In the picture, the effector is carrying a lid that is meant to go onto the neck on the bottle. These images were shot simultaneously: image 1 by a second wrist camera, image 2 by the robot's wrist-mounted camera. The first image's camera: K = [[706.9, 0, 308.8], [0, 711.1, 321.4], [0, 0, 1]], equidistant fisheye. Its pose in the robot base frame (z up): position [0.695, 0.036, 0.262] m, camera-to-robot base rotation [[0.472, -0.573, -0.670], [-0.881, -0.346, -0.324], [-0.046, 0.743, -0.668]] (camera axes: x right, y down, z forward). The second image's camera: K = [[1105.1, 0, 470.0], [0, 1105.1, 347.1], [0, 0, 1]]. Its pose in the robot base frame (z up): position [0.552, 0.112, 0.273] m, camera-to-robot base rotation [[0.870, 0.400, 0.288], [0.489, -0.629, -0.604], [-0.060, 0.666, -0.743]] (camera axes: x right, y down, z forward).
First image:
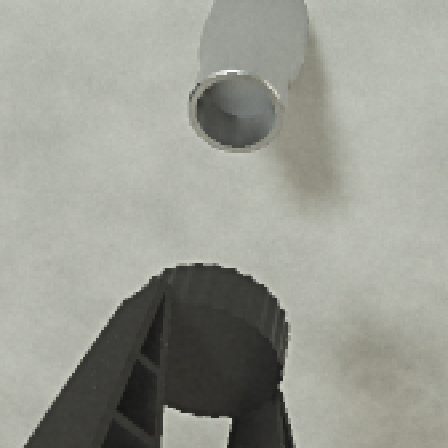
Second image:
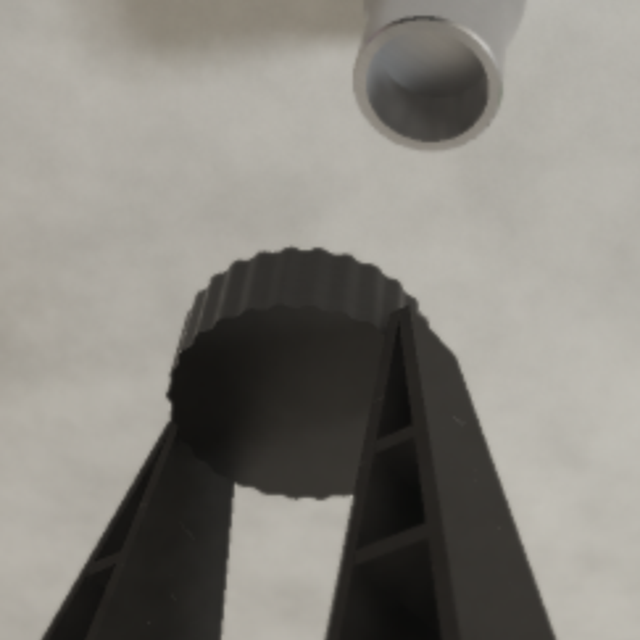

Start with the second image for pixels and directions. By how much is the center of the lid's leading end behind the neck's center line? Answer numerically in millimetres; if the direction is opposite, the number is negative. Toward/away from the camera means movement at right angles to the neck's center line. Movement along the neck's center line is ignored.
4.9
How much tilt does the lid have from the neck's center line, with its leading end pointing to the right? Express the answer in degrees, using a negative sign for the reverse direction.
-4.0
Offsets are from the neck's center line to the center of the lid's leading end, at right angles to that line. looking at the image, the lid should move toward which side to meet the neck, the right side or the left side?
the right side
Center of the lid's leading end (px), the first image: (211, 324)
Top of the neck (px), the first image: (235, 114)
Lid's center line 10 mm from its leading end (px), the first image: (202, 356)
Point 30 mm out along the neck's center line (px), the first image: (220, 174)
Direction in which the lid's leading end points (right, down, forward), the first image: [0.09, -0.68, 0.72]
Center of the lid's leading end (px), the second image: (310, 349)
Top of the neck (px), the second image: (427, 88)
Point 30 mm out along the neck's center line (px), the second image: (411, 175)
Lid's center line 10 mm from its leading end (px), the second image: (303, 396)
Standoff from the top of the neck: 72.4 mm
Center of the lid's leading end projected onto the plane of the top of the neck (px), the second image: (373, 98)
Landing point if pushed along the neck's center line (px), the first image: (246, 143)
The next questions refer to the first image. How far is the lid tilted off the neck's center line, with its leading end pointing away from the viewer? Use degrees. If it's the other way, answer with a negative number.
3.9
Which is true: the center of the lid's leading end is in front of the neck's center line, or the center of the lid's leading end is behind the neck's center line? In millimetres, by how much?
Behind, 9.5 mm
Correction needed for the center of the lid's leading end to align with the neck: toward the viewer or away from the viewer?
Toward
